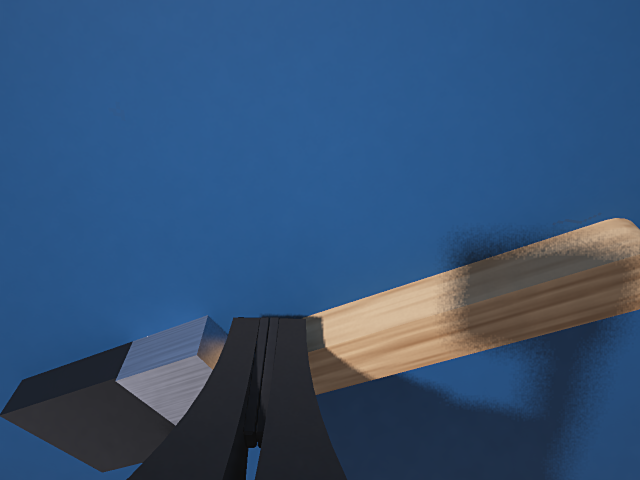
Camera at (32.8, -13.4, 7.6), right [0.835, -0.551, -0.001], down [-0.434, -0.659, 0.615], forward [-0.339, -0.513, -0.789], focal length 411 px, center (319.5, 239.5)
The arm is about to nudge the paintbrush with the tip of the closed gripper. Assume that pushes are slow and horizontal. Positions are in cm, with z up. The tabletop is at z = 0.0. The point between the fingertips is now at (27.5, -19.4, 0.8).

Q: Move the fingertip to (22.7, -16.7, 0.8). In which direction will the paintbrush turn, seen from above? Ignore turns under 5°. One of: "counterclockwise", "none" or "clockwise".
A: none
